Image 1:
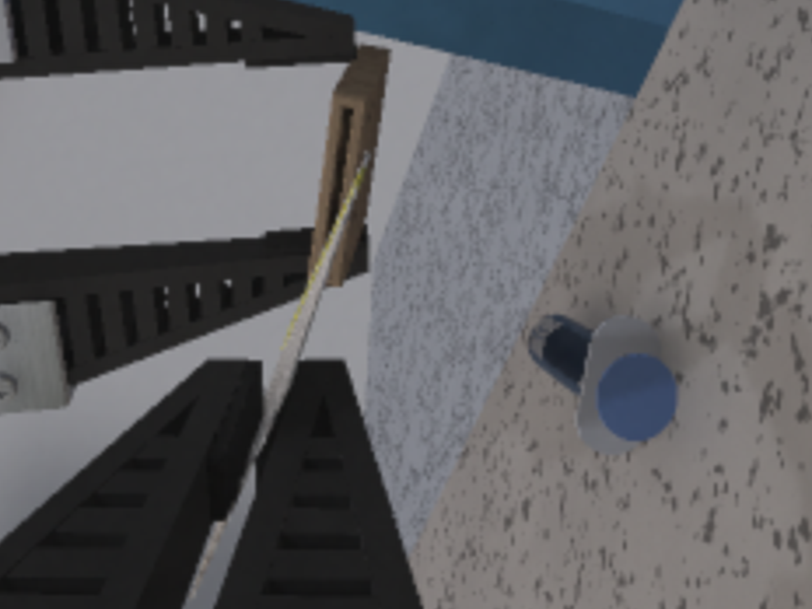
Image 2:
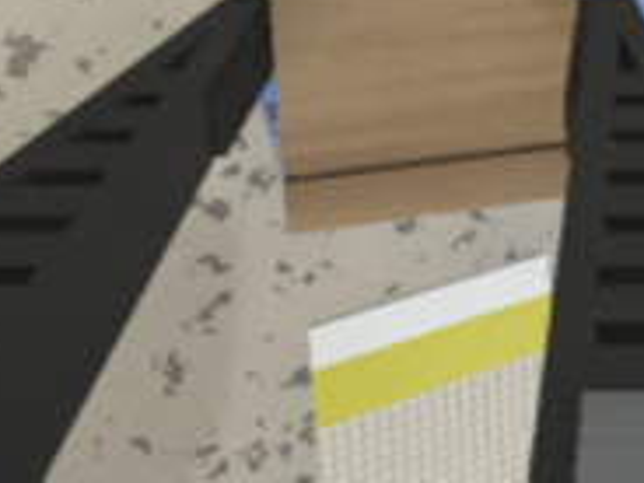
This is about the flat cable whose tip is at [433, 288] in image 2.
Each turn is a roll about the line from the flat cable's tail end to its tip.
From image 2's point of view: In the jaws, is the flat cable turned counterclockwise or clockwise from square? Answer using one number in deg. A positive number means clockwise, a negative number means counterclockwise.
-24
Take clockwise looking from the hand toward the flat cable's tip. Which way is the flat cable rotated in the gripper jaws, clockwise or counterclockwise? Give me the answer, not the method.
clockwise
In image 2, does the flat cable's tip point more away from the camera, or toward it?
toward
